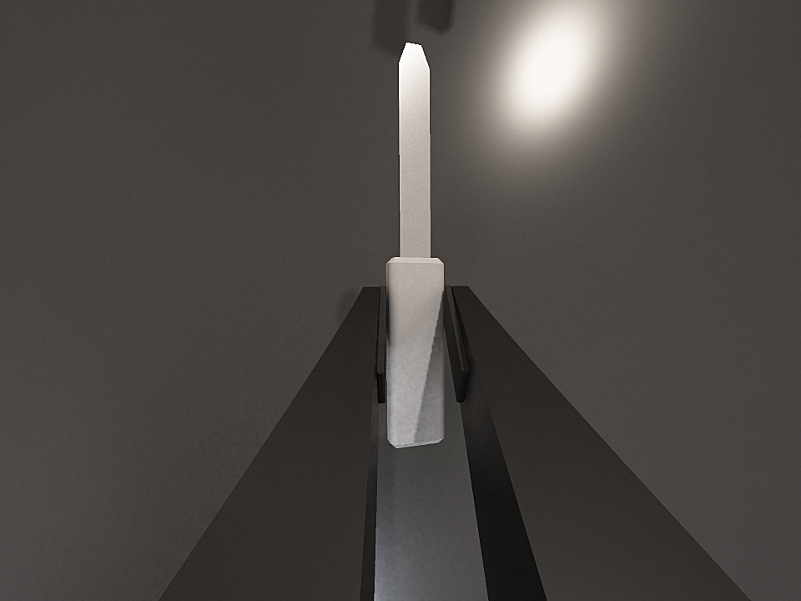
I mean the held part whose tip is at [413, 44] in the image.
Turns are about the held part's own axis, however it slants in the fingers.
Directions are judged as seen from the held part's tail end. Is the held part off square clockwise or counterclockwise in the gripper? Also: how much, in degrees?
15 degrees clockwise
